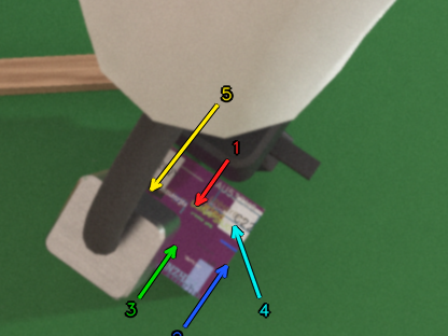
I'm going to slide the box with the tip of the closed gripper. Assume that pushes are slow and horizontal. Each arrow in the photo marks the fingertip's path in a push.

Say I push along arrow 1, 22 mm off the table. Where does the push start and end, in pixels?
From (227, 160) to (197, 204)

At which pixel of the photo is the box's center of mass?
(185, 221)

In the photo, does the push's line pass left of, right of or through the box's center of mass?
Through it

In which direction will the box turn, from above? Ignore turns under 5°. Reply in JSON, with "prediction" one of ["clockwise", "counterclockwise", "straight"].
{"prediction": "straight"}
